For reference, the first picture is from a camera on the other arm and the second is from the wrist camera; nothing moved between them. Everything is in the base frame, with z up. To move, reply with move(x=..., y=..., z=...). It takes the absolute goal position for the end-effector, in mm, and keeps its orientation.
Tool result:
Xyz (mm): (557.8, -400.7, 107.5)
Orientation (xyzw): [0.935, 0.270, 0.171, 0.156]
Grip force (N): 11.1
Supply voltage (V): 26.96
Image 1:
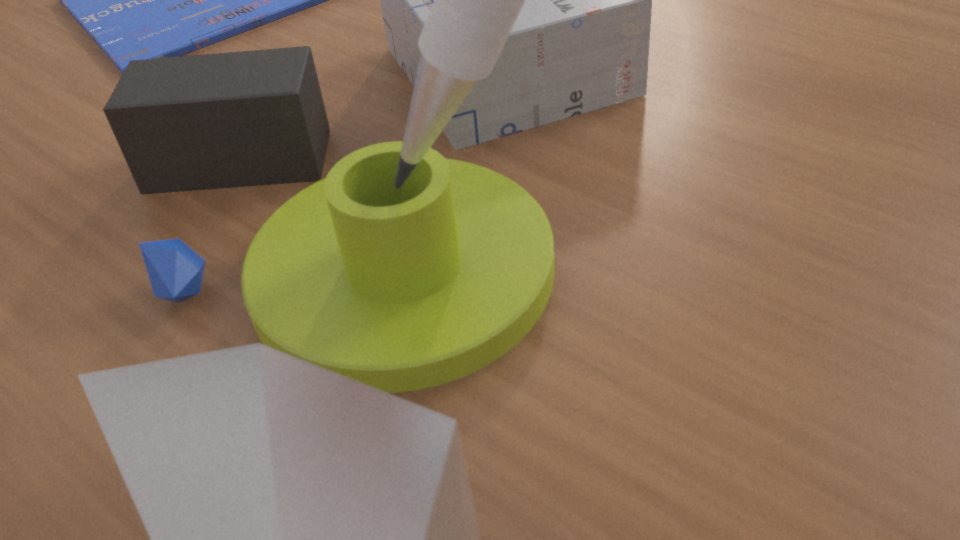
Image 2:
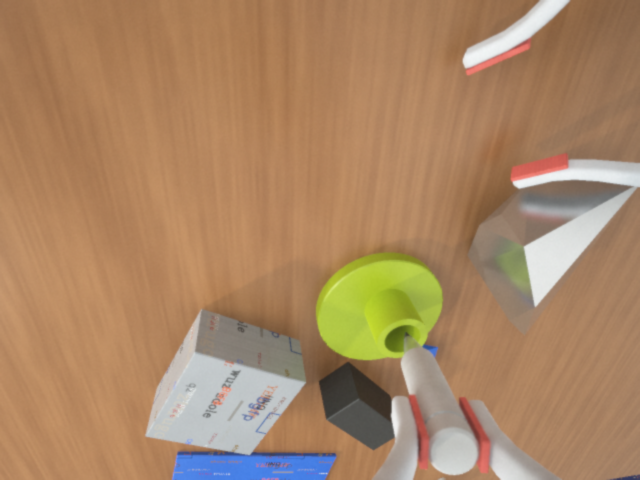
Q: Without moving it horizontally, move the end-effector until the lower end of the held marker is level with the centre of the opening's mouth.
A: move(x=557.8, y=-400.7, z=107.0)
